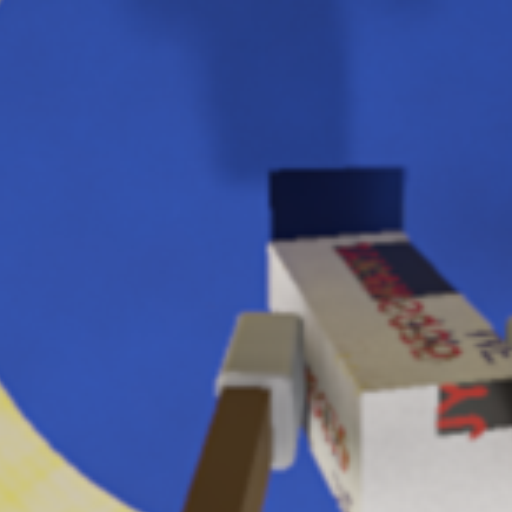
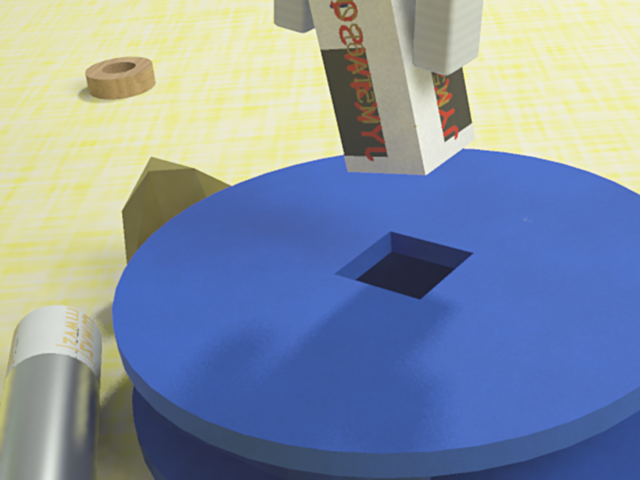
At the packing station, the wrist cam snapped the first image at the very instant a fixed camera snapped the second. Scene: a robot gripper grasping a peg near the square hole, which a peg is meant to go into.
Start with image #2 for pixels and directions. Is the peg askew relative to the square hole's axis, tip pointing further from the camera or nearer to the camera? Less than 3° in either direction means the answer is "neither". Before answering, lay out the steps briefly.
If it were straight, the peg would be seen about 66° from end-on
It's seen about 71° from end-on
Its back end leans 71 - 66 = 5° further from the camera, so its tip points nearer to the camera
=> Nearer
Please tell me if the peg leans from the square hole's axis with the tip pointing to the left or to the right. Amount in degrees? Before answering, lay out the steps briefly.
Tip at (411, 155)
30 mm back along its center line: (383, 14)
If it were straight, that would be at (403, 15)
The difference has a component of 20.6 px to the left
At about 5.09 px/mm, that's 20.6 / 5.09 = 4.0 mm
Its back end leans asin(4.0 / 30) = 8° that way, so its tip points to the right
=> Right, 8°
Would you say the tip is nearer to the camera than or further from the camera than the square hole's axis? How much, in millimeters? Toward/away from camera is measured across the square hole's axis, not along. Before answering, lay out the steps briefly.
Image #2: tip at (411, 155), square hole at (404, 263)
Image #1: tip at (336, 301), square hole at (338, 233)
Let g be the gap along the axis, d the offset away from image #2's camera, and s the offset to the right in image #2
s ≈ 2.9 mm
In image #2 it looks 22.5 mm out along the axis: 0.87 g + 0.5 d = 22.5
In image #1 it looks 9.6 mm out along the axis: 0.31 g + 0.88 d + 0.36 s = 9.6
Solving: g = 25.4 mm, d = 0.8 mm
=> Further, 0.8 mm
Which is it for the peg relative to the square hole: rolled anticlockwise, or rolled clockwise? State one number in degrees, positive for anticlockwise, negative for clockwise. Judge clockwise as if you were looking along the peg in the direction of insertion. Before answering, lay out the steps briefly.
Across its tip, its midline runs from (374, 154) to (451, 156)
Matched to the square hole, that would run from (374, 154) to (451, 156)
So it's rolled about 0°
=> 0
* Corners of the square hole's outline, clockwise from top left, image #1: (268, 169), (407, 165), (405, 295), (272, 299)
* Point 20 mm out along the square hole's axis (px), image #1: (348, 274)
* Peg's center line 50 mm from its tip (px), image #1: (441, 454)
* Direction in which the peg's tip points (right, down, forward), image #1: [-0.24, -0.39, 0.89]
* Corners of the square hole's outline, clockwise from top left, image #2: (333, 274), (390, 231), (474, 252), (420, 299)
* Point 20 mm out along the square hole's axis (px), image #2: (399, 181)
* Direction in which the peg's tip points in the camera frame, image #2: [0.22, 0.90, 0.37]
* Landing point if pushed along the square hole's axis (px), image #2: (417, 261)
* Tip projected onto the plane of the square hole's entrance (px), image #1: (325, 246)
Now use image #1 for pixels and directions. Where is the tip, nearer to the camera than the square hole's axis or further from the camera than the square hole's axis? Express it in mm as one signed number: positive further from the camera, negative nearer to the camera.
1.6
